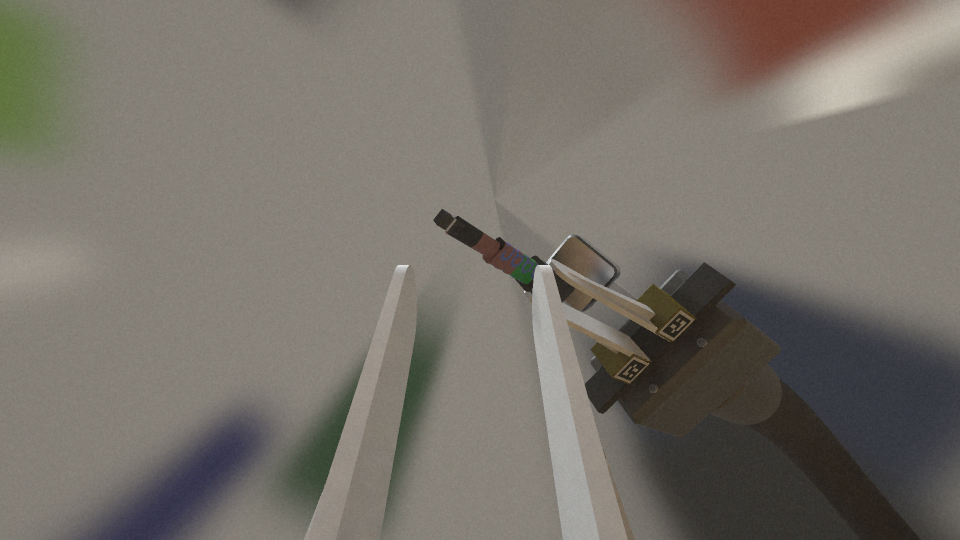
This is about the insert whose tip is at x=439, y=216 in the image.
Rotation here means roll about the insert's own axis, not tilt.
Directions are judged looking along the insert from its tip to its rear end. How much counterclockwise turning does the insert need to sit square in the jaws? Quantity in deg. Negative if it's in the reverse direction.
-1
